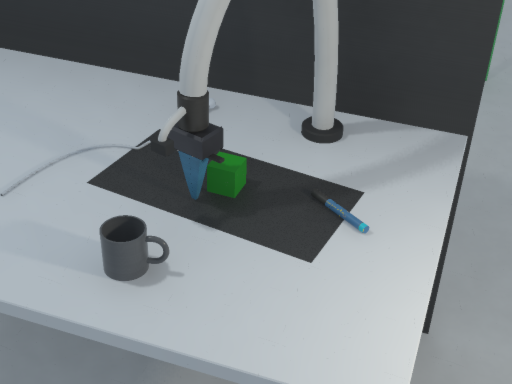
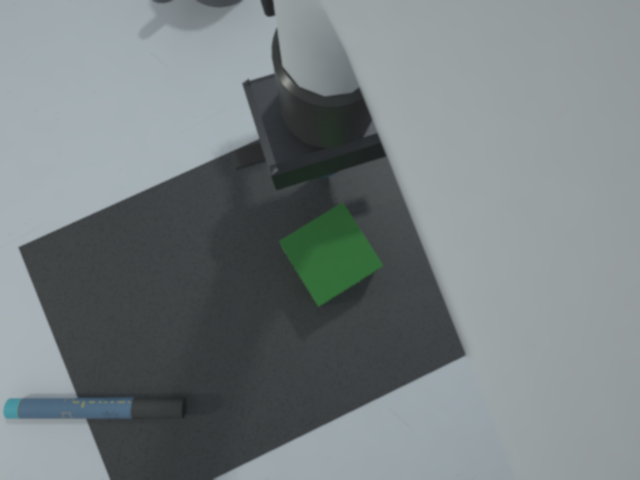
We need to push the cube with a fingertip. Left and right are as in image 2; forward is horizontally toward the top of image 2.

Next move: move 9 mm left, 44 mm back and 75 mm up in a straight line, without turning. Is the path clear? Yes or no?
Yes
